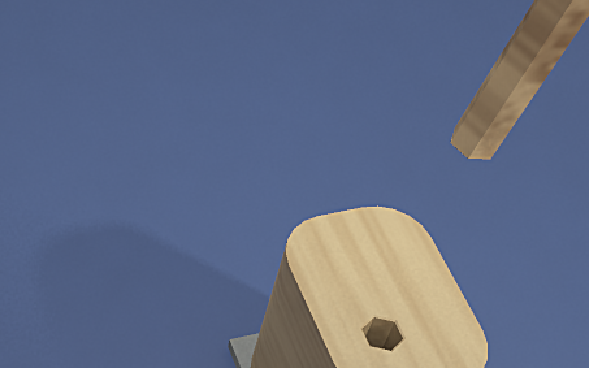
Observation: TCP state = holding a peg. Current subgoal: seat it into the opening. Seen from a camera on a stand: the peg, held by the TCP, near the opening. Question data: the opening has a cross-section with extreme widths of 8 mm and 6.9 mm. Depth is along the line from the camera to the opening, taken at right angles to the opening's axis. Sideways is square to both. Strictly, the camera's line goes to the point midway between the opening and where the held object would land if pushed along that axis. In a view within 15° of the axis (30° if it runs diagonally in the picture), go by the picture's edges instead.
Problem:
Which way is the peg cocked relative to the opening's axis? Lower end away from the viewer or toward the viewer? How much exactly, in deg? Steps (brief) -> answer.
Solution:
If it were straight, the peg would be seen about 47° from end-on
It's seen about 52° from end-on
Its rear end leans 52 - 47 = 5° away from the viewer, so its lower end points toward the viewer
Answer: Toward, 5°
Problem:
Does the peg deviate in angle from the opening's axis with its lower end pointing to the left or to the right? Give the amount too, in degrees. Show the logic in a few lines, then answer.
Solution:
Lower end at (471, 144)
20 mm back along its center line: (538, 42)
If it were straight, that would be at (519, 42)
The difference has a component of 16.8 px to the right
At about 7.56 px/mm, that's 16.8 / 7.56 = 2.2 mm
Its rear end leans asin(2.2 / 20) = 6° that way, so its lower end points to the left
Answer: Left, 6°
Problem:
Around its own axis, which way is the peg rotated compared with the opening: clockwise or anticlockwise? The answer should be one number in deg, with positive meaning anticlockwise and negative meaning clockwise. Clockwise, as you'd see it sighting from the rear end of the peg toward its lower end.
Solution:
22
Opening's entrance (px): (382, 332)
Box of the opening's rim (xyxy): [363, 316, 402, 349]
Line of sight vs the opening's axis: 37°
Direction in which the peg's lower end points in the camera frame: [-0.16, 0.55, 0.82]
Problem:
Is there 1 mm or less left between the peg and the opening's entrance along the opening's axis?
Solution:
No
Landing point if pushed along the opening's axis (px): (382, 332)
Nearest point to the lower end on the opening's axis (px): (471, 145)
